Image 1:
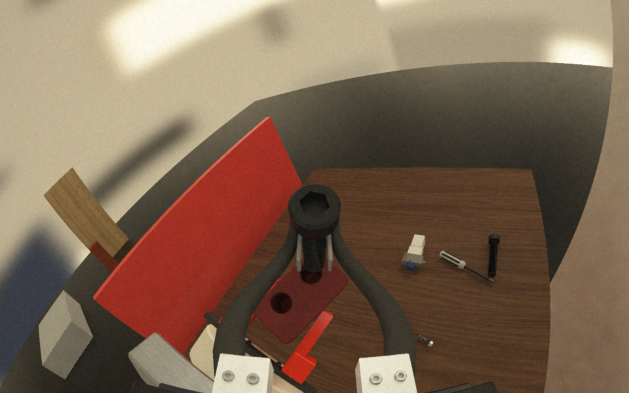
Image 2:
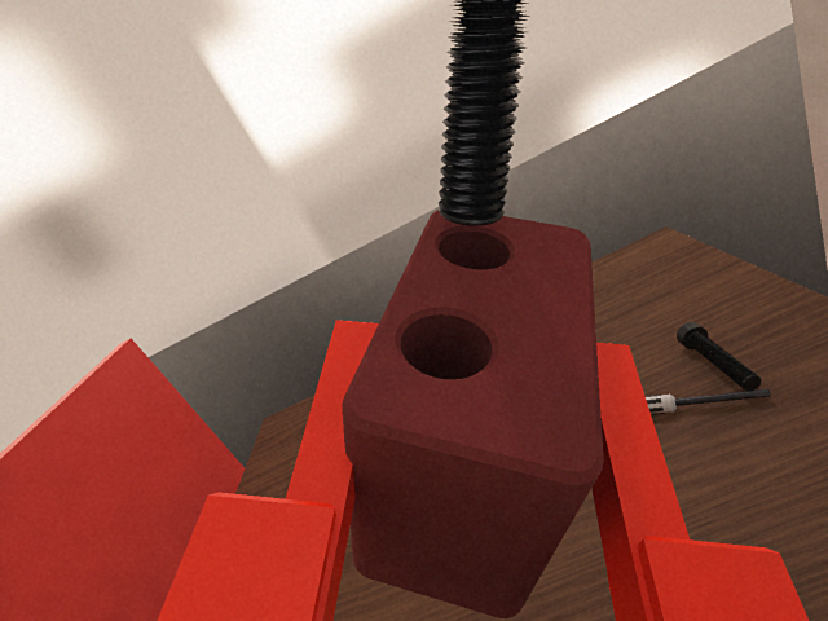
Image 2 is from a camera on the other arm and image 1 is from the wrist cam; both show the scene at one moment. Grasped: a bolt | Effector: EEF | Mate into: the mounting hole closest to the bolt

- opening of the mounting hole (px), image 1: [310, 273]
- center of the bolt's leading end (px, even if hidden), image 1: [314, 263]
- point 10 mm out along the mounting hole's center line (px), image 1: [310, 271]
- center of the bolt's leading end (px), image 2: [470, 213]
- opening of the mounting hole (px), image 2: [474, 246]
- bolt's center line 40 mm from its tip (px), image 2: [489, 17]
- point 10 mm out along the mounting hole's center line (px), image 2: [481, 207]
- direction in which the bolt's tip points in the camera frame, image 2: [-0.02, 0.83, 0.56]
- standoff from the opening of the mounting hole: 4.3 mm
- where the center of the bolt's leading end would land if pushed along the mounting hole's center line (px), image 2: [468, 229]
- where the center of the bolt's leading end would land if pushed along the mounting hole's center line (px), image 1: [314, 264]
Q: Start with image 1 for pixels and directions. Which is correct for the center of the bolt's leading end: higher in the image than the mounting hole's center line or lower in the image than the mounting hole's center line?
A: higher
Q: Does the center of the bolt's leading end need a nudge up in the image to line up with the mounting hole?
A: no
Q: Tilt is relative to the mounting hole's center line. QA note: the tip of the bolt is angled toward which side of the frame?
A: Left
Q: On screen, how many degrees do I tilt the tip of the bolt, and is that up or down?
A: 6°, up
